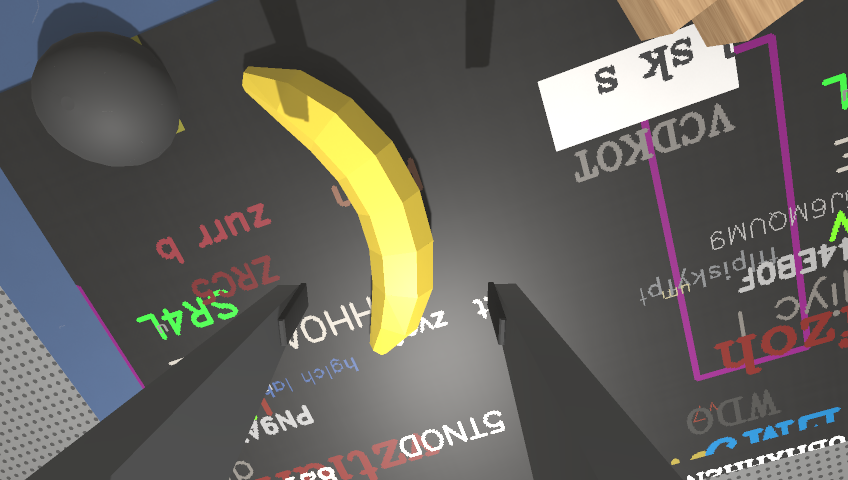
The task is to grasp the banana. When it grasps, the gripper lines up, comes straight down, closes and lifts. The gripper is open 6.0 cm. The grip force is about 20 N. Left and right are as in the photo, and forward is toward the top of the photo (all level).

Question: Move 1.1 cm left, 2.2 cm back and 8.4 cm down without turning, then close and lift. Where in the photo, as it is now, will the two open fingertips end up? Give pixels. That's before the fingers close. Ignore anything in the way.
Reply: (329, 264) and (444, 264)

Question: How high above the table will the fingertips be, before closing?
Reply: 0.6 cm

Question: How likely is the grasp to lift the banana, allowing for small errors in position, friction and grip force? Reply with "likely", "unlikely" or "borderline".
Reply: likely

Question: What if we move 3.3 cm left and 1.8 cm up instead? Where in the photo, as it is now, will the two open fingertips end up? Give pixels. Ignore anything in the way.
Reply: (180, 320) and (382, 319)

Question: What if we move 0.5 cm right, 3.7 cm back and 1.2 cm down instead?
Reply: (336, 368) and (492, 368)
